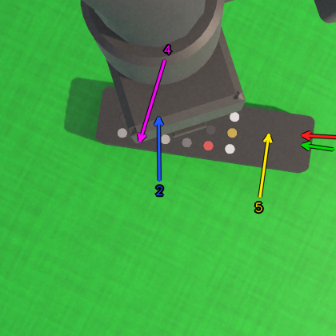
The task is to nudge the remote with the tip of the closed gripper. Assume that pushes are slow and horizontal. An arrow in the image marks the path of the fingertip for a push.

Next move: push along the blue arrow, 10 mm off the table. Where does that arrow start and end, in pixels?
From (159, 179) to (158, 118)

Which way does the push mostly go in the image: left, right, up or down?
up

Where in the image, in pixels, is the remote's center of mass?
(205, 130)

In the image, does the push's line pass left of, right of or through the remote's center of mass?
Left of it

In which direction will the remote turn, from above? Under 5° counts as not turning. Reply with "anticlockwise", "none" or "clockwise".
clockwise
